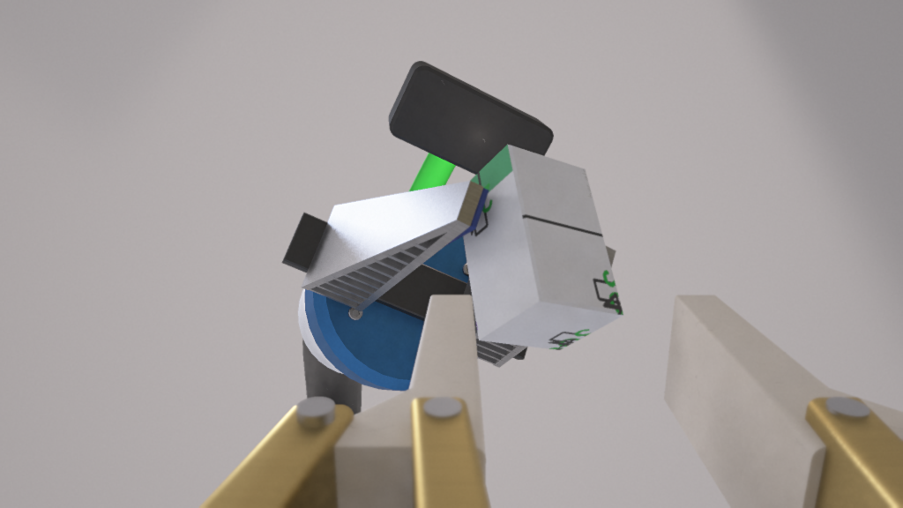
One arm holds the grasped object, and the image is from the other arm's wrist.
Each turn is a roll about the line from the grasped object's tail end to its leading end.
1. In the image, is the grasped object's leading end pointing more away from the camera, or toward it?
Toward
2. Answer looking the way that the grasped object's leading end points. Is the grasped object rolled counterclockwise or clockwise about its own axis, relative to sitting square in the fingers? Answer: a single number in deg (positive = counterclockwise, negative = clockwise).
-19
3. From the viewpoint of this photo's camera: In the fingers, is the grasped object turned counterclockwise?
Yes
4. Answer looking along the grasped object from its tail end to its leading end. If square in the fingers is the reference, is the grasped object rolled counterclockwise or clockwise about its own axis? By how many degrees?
19° clockwise
